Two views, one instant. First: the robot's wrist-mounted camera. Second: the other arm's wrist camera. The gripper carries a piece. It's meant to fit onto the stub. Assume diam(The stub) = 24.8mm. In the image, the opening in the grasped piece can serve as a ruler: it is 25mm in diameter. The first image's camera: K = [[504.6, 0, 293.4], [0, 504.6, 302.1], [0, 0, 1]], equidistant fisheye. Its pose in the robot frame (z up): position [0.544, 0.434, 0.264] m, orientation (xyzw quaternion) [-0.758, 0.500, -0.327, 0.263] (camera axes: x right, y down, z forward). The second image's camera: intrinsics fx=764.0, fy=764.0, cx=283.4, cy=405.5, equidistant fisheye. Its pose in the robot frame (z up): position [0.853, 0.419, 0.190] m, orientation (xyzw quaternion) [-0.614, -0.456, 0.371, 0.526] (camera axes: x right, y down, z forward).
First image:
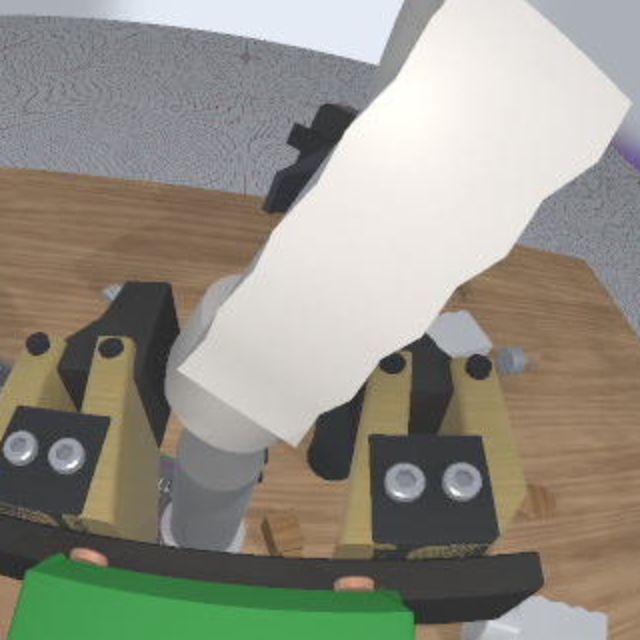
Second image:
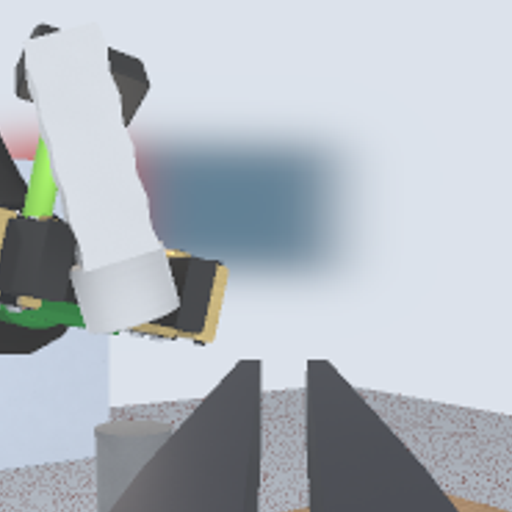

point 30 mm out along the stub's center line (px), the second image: (132, 332)
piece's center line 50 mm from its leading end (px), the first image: (366, 224)
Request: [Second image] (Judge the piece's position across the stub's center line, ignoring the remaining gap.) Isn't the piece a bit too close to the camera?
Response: No
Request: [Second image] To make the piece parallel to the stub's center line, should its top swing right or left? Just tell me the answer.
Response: right
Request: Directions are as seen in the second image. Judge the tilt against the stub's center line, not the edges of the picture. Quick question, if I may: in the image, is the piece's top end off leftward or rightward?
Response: It is off 16.7° leftward.
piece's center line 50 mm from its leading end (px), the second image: (90, 165)
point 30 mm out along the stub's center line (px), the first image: (236, 386)
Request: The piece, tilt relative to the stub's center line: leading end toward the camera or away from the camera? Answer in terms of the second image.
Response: away
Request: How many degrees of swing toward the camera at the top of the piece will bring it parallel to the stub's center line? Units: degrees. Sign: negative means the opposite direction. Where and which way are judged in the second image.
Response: -7.4
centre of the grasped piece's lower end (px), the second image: (133, 317)
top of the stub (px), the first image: (221, 451)
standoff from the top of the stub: 34.4 mm
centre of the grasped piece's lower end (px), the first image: (227, 390)
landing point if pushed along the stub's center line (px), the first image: (210, 465)
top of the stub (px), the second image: (133, 427)
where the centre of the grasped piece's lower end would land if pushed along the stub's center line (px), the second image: (133, 424)
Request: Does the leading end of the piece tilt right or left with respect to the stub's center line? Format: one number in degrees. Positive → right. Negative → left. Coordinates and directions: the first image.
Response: -18.1
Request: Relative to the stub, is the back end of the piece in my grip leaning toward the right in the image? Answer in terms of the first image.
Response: Yes
